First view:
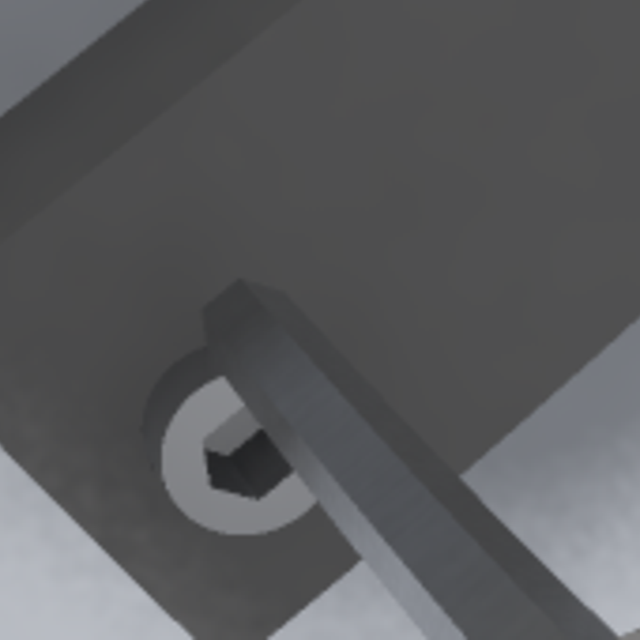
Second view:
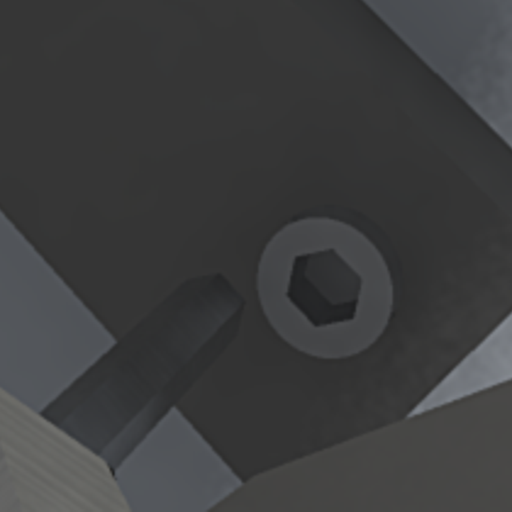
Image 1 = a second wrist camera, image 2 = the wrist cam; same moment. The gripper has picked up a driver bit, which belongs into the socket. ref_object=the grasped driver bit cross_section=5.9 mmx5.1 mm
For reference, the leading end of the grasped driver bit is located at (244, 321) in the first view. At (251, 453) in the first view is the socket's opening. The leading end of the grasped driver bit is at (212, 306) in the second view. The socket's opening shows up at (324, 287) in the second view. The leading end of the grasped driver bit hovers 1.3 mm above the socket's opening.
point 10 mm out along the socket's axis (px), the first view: (301, 523)
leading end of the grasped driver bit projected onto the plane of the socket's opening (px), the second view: (216, 302)
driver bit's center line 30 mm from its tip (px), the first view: (431, 541)
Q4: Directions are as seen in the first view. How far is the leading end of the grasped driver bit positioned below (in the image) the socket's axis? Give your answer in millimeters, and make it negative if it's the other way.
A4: -9
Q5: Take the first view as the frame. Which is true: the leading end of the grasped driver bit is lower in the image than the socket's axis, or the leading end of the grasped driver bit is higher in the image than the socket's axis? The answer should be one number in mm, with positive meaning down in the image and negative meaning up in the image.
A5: -9
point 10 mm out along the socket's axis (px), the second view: (298, 319)
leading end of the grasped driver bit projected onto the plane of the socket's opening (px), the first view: (238, 314)
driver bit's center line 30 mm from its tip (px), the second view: (102, 417)
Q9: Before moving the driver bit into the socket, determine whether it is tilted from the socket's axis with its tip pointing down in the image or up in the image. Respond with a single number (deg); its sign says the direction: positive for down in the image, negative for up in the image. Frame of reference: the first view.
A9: 0
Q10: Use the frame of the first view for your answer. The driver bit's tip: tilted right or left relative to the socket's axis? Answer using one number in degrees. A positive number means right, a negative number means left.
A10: 0
